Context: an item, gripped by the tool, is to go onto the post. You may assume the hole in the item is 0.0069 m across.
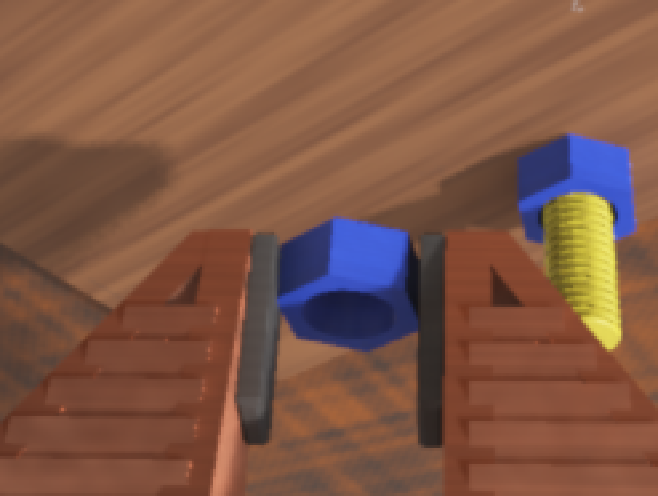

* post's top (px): [584, 339]
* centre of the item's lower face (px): [353, 255]
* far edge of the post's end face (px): [582, 358]
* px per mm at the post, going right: 12.4
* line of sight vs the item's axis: 58°
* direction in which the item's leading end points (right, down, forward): [0.07, -0.80, 0.60]
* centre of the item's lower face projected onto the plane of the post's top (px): [355, 230]
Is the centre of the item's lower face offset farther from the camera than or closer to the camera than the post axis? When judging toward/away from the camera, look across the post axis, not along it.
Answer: closer
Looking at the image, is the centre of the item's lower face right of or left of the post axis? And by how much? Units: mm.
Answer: 17.9 mm left
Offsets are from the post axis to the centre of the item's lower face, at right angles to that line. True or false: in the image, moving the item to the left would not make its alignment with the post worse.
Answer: False
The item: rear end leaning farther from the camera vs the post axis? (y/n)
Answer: yes
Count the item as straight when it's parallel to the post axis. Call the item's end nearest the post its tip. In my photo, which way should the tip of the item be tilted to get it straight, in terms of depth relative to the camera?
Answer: Away from the camera
